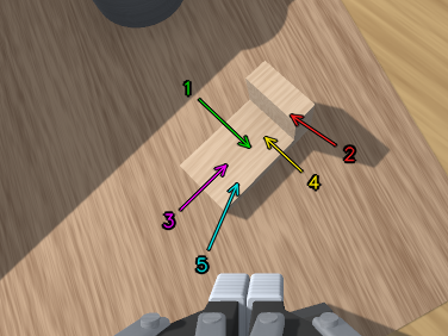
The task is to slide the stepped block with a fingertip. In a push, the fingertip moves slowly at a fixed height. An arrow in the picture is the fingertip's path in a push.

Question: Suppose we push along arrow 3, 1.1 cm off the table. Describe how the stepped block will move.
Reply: It slides along with almost no turn.
